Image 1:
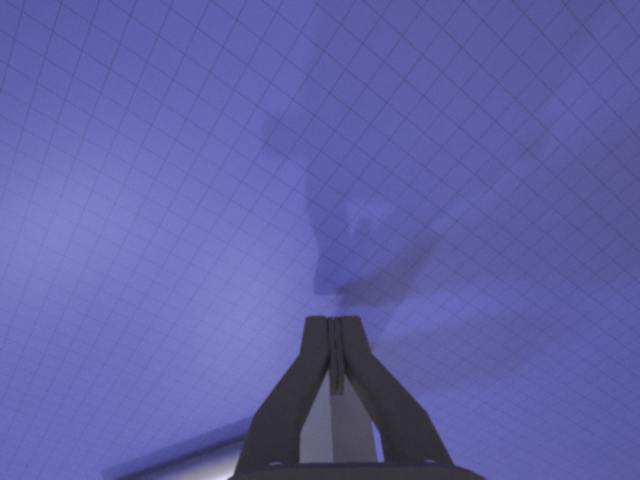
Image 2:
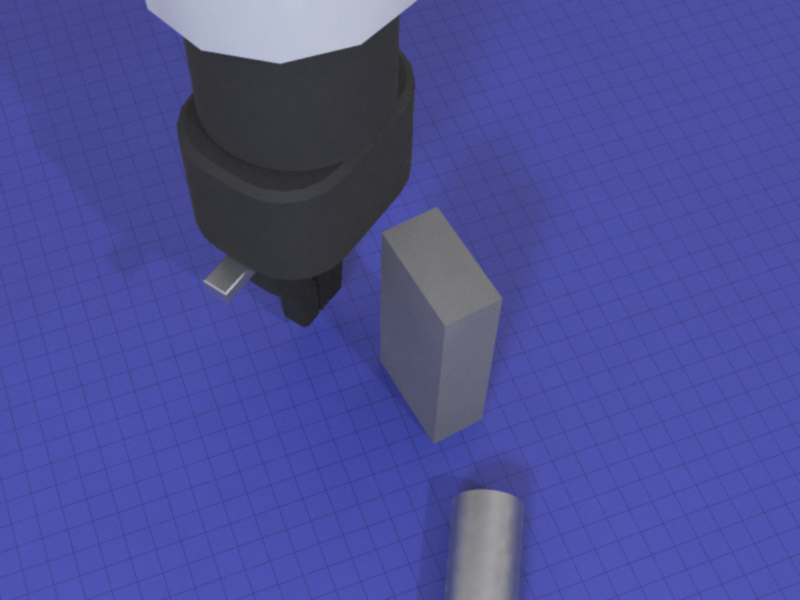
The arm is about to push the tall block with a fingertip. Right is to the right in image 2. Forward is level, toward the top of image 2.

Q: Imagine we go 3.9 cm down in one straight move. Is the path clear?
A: No
